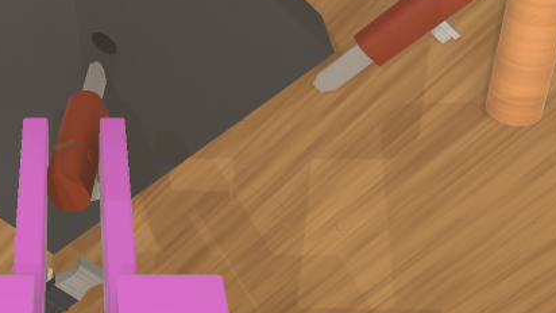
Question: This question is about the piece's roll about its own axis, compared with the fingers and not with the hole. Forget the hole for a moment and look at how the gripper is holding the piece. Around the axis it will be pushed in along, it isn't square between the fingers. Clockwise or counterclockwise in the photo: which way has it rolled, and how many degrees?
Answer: counterclockwise, 26.5 degrees
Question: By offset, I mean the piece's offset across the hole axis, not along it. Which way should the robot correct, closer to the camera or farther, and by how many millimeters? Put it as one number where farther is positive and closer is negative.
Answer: -6 mm
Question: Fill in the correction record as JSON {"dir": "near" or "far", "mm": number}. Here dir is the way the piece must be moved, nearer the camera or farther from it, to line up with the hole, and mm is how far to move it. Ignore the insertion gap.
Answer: {"dir": "near", "mm": 6}
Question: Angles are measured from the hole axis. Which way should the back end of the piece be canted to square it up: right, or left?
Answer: It should be canted right.
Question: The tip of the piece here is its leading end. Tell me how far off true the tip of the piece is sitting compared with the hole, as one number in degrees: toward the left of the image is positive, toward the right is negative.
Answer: -7.3°
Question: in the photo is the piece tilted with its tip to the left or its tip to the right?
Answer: right
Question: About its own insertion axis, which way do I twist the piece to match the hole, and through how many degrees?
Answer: Counterclockwise, through 20.5 degrees.
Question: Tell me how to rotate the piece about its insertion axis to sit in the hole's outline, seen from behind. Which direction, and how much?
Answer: Counterclockwise, 20.5 degrees
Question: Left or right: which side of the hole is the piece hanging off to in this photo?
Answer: left
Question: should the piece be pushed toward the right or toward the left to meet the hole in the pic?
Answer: toward the right
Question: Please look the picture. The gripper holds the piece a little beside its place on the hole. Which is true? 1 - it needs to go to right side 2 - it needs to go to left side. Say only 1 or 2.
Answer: 1
